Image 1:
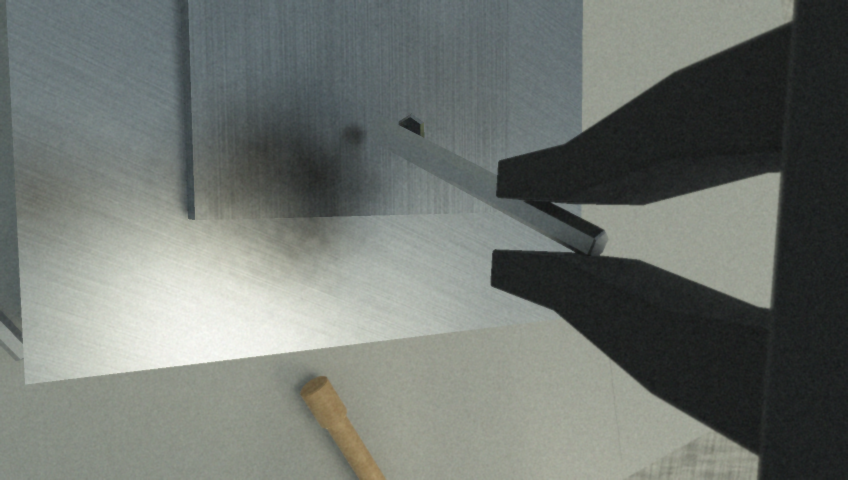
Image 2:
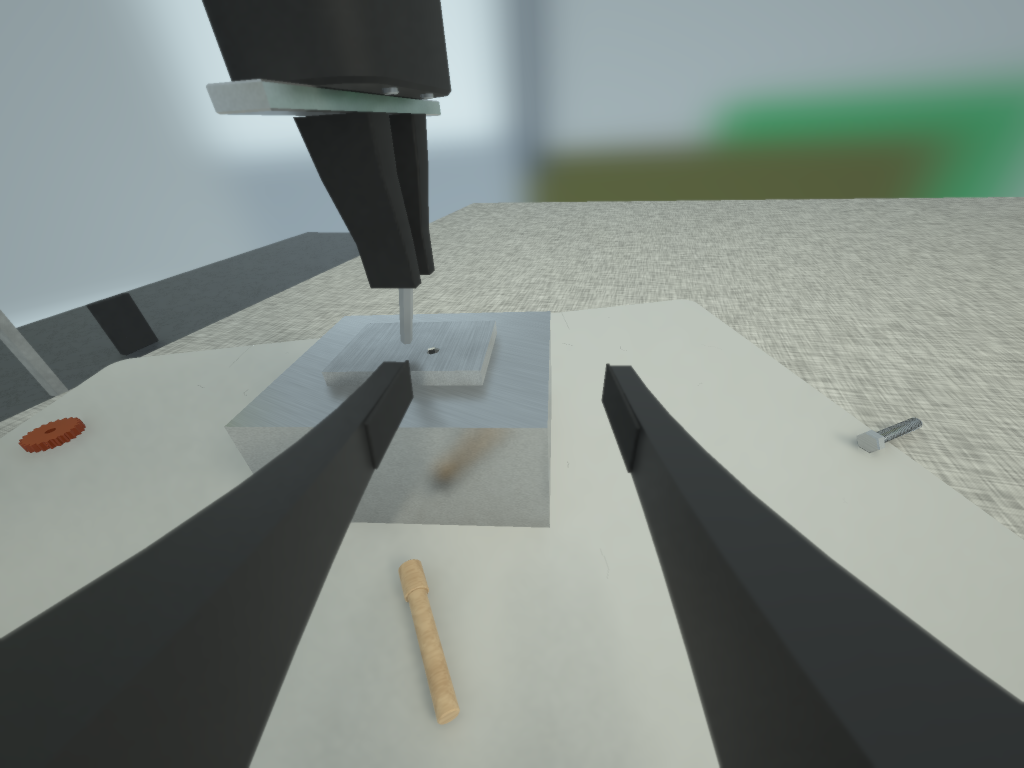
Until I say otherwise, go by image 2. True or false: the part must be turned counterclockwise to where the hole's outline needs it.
True
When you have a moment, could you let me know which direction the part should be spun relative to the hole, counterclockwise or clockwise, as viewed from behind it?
Counterclockwise
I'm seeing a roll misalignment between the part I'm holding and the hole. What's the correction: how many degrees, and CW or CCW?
5° CCW
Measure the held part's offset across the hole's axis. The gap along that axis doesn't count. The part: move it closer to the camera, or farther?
Closer
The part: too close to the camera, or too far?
Too far
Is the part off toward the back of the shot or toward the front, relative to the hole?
Toward the back
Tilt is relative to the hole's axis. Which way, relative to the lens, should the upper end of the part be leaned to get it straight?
Away from the lens
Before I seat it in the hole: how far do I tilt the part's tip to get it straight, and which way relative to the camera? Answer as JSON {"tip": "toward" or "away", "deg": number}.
{"tip": "toward", "deg": 30}
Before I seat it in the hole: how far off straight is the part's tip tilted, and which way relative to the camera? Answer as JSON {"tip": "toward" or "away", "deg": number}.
{"tip": "away", "deg": 30}
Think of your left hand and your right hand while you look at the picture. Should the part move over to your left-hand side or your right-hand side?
It should move over to the right-hand side.
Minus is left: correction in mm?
13.1 mm
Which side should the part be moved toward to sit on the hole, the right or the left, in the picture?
right
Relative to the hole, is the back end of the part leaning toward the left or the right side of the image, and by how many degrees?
Toward the right side, 8 degrees
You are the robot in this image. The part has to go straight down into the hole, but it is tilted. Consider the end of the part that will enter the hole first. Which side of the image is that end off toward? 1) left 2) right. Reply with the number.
1
